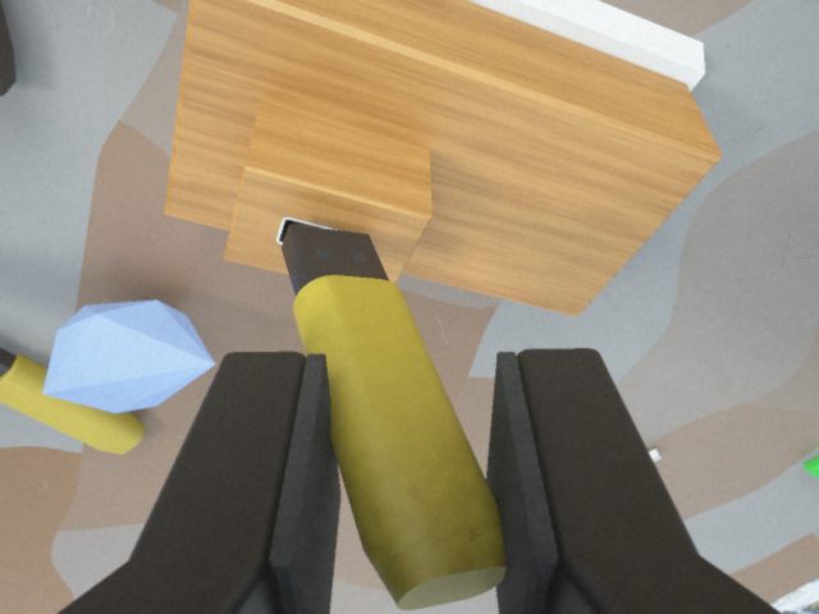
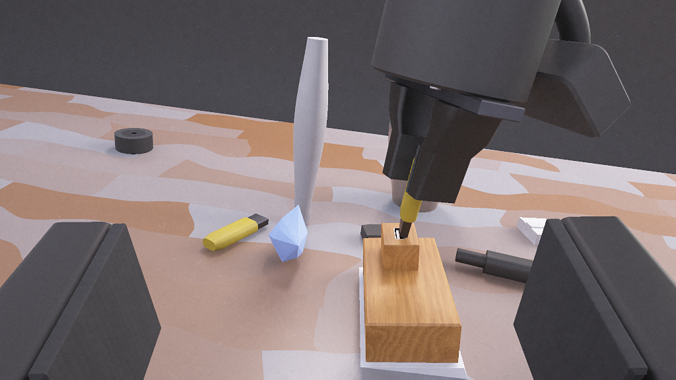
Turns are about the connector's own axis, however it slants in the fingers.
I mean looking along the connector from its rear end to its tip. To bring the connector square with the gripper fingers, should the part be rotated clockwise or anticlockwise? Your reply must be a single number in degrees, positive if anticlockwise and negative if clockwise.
25
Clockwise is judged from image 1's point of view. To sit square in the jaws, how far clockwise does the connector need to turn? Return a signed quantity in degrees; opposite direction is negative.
-25
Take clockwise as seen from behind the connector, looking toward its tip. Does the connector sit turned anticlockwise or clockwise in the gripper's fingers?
clockwise
